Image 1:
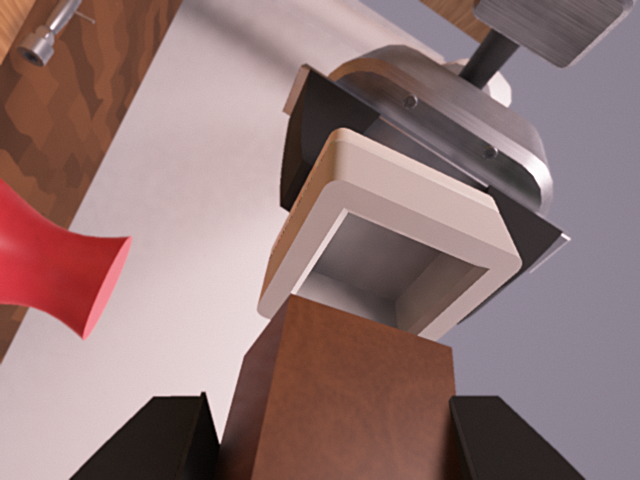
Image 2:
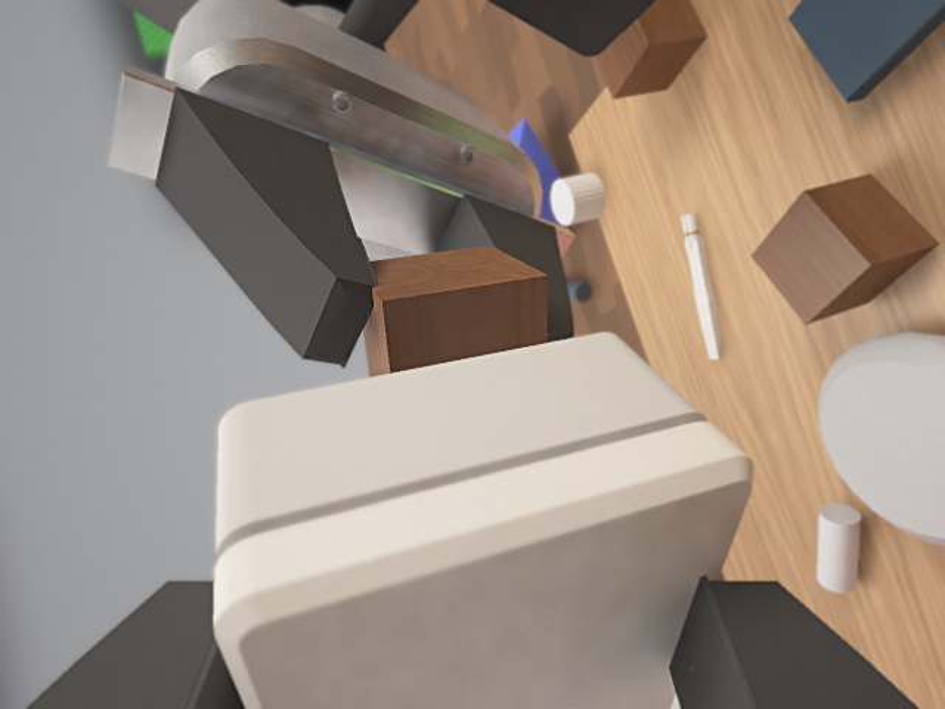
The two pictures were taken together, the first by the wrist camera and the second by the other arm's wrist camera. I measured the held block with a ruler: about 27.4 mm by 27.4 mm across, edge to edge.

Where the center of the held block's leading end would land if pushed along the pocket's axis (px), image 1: [341, 259]
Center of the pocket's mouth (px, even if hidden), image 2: [446, 511]
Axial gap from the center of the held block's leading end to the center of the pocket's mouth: 24 mm
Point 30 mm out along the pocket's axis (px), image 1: [384, 416]
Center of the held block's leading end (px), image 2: [472, 367]
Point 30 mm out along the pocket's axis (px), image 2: [394, 384]
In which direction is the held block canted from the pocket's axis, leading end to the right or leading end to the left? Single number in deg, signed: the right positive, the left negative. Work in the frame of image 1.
4
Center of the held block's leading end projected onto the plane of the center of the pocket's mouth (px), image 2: [532, 462]
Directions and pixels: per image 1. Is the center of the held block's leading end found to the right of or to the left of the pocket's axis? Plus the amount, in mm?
8 mm left
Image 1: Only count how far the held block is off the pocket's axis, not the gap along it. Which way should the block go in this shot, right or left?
It should go right.
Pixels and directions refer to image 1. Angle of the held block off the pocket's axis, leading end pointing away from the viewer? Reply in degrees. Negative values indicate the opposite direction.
-9
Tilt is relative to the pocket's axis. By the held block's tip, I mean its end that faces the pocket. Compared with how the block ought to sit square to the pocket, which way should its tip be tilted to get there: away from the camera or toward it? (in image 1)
Away from the camera
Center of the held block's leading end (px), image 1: [337, 351]
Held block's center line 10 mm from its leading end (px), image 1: [330, 410]
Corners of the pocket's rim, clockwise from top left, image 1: [348, 217], [477, 271], [399, 344], [289, 306]
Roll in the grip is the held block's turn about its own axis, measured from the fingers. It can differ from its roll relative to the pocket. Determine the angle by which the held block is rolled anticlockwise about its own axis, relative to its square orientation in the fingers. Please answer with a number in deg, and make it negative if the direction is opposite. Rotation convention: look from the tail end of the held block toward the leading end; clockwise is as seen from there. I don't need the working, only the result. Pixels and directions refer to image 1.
-24
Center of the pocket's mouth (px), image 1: [377, 290]
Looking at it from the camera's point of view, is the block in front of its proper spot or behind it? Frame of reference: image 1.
front
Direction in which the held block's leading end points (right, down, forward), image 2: [0.34, 0.35, -0.87]
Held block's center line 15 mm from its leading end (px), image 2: [445, 337]
